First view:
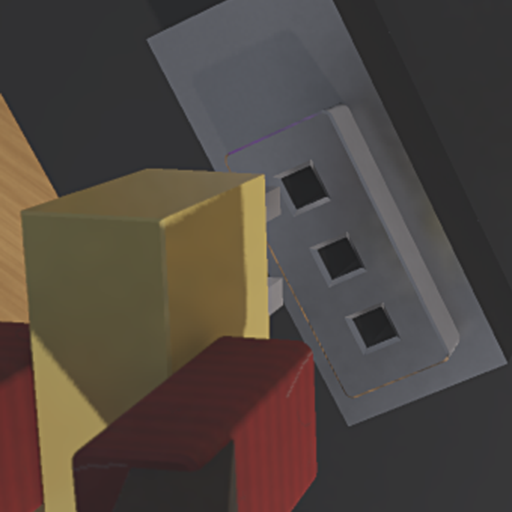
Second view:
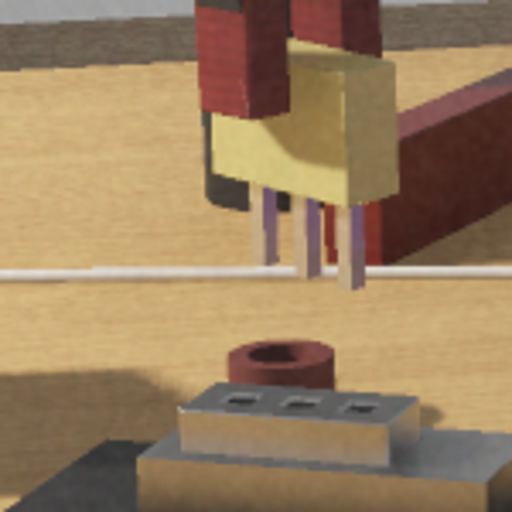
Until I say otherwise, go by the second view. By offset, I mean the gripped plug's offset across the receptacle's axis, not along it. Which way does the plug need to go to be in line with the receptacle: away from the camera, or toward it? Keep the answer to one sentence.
It needs to go away from the camera.

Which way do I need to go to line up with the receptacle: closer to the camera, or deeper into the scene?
Deeper into the scene.

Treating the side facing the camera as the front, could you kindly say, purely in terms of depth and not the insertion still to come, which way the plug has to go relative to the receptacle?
Toward the back

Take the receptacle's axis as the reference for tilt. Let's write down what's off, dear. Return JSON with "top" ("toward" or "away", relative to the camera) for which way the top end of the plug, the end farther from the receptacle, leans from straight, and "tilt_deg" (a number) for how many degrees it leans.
{"top": "toward", "tilt_deg": 2.1}

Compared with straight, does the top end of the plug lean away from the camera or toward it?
toward

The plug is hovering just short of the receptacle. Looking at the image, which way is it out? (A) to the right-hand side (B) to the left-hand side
A

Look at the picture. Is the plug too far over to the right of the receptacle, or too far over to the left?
right

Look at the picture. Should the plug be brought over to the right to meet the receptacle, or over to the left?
left
